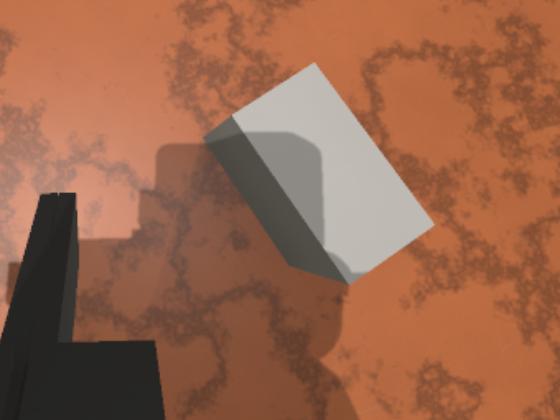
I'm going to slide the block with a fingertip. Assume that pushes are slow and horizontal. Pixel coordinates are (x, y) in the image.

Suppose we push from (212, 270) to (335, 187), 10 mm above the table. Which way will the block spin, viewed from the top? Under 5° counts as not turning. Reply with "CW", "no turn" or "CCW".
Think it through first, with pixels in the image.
In the image, it goes mostly right.
The center of mass is at (300, 174). Projected to the push's height, it's at (284, 177).
The push's line passes below the center of mass.
Pushing right, below the center of mass, turns it counterclockwise.
Answer: CCW
